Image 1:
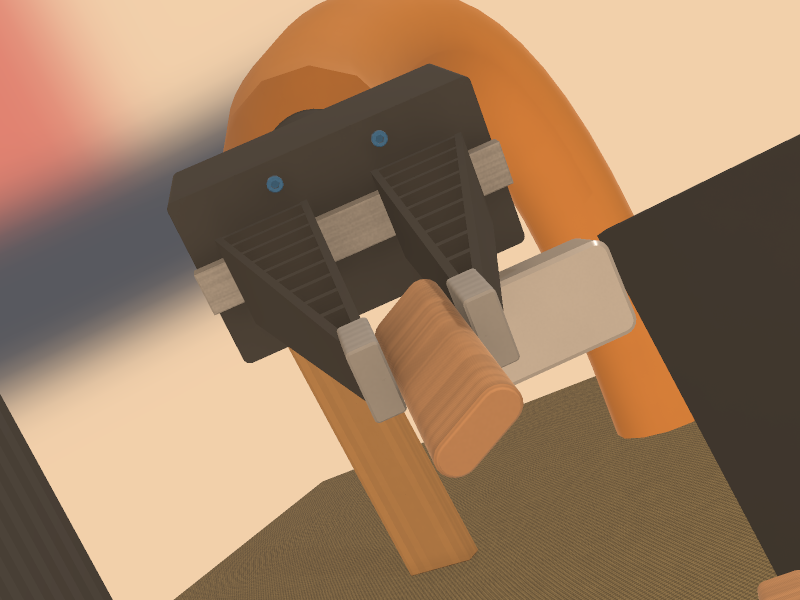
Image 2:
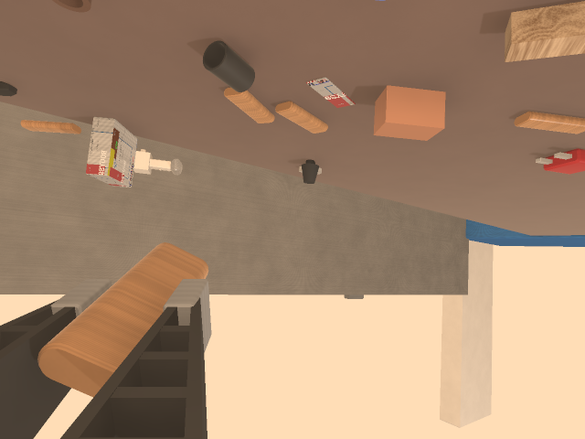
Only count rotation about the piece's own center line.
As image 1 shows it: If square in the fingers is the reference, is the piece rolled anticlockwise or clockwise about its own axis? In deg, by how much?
29° anticlockwise
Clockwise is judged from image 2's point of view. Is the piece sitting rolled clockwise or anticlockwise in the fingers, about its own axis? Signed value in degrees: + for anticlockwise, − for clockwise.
-29
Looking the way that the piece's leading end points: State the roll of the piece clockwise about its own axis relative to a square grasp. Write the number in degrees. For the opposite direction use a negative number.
29
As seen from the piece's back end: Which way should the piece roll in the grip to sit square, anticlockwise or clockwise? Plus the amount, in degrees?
29° anticlockwise
